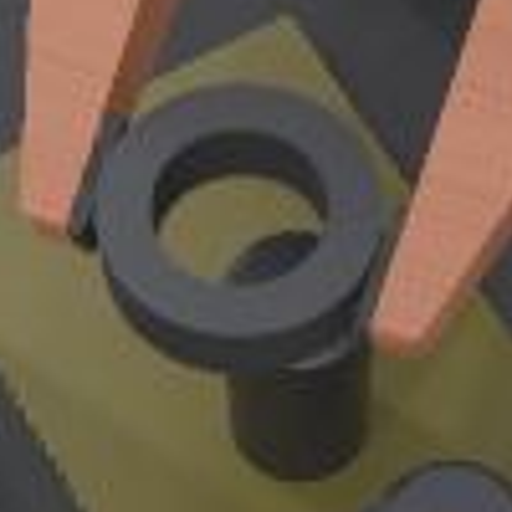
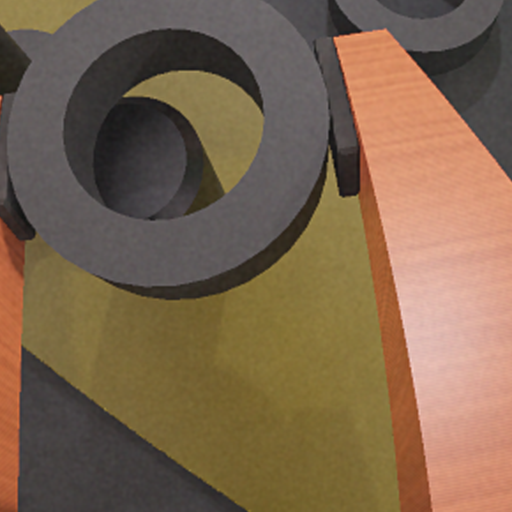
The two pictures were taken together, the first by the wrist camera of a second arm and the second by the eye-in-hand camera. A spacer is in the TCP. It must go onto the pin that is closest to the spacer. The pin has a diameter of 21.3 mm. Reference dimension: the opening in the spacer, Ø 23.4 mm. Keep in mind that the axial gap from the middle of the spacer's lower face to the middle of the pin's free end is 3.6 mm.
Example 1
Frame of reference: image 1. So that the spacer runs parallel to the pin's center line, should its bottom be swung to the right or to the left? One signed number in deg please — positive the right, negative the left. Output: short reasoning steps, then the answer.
Bottom at [242, 251]
10 mm back along its center line: [240, 212]
If it were straight, that would be at [240, 212]
The difference has a component of 0.0 px to the left
At about 7.66 px/mm, that's 0.0 / 7.66 = 0.0 mm
Its top leans asin(0.0 / 10) = 0° that way
=> 0

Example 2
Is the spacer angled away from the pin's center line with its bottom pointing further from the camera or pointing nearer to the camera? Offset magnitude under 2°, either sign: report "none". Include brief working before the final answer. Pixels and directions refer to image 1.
If it were straight, the spacer would be seen about 30° from end-on
It's seen about 30° from end-on
Its top leans 30 - 30 = 0°
=> none

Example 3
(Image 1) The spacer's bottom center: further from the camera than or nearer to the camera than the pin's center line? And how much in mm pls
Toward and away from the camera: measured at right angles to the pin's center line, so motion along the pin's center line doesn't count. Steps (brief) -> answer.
Image 1: bottom at [242, 251], pin at [297, 291]
Image 2: bottom at [180, 152], pin at [123, 162]
Let g be the gap along the axis, d the offset away from image 1's camera, and s the offset to the right in image 1
s ≈ -7.3 mm
In image 1 it looks 5.4 mm out along the axis: 0.49 g + 0.87 d + 0.02 s = 5.4
In image 2 it looks -3.7 mm out along the axis: 0.41 g - 0.89 d + 0.19 s = -3.7
Solving: g = 3.7 mm, d = 4.3 mm
=> Further, 4.3 mm

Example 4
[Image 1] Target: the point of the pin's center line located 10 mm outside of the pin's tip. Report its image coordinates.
[297, 254]

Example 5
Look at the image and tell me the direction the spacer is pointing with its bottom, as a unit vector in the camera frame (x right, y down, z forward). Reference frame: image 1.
[-0.02, 0.34, 0.94]

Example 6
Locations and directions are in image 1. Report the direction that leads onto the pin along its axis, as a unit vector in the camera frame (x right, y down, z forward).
[-0.02, 0.34, 0.94]

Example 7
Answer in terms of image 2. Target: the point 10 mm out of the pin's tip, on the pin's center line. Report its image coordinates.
[101, 136]

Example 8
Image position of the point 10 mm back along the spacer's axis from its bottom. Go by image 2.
[163, 124]

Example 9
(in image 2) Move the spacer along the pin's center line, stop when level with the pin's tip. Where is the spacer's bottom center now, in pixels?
[185, 161]

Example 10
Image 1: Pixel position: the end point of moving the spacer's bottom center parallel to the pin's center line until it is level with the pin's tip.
[243, 264]
